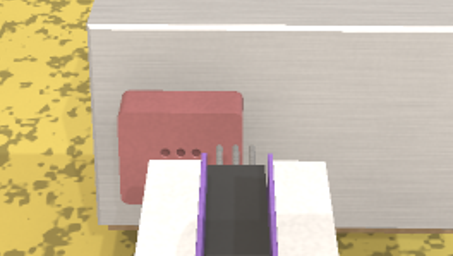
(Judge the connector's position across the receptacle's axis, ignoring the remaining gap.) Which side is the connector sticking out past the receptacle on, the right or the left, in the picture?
right
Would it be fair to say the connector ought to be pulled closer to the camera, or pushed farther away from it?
pushed
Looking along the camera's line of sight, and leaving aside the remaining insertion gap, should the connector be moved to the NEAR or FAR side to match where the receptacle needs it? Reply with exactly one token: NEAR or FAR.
FAR
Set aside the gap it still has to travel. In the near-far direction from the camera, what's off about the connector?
It's too near the camera.
